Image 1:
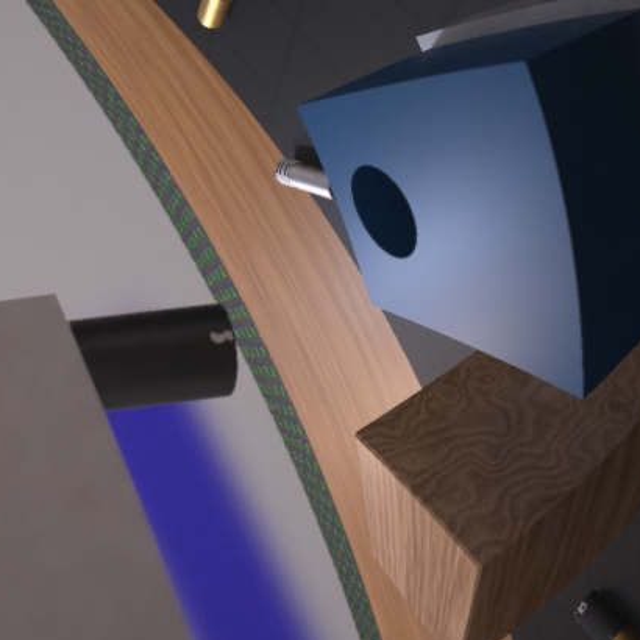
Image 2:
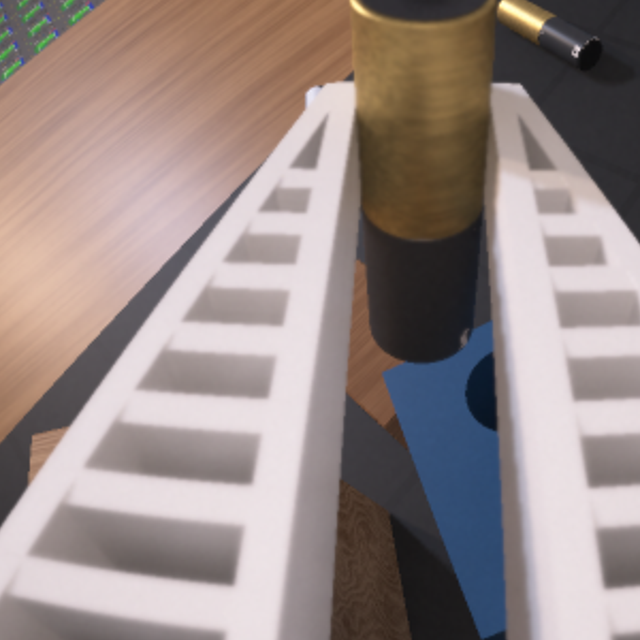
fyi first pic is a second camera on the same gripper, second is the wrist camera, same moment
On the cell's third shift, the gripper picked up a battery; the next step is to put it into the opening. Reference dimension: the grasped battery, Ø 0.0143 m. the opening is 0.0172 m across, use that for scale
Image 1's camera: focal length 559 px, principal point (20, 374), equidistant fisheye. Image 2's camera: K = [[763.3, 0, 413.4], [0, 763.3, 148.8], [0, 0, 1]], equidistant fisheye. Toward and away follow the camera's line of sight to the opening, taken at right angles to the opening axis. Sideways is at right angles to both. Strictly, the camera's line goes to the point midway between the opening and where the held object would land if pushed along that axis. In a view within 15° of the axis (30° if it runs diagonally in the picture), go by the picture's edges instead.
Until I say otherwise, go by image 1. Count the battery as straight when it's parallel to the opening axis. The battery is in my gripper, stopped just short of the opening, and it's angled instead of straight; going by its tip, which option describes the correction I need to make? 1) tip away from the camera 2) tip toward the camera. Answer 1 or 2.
2
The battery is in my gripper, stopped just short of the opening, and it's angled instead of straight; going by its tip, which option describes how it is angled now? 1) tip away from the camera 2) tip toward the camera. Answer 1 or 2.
1
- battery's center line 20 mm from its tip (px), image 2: (422, 218)
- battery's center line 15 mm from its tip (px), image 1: (129, 361)
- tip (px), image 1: (225, 349)
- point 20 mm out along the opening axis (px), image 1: (292, 262)
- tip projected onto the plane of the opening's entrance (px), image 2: (485, 415)
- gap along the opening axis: 37 mm
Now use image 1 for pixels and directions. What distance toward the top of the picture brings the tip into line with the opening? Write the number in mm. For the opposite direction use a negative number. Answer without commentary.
7
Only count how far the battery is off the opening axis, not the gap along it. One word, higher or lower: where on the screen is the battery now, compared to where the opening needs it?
lower
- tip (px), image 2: (421, 323)
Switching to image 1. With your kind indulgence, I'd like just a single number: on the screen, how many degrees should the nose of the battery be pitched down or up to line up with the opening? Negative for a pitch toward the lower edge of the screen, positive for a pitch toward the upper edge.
+21°
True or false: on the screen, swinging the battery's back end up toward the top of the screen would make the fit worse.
True
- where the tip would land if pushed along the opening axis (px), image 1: (402, 247)
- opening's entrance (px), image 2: (511, 388)
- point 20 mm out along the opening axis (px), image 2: (484, 341)
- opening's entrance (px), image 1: (382, 212)
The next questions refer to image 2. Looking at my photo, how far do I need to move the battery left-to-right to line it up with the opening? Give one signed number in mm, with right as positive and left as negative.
+6 mm
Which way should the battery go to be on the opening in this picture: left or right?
right
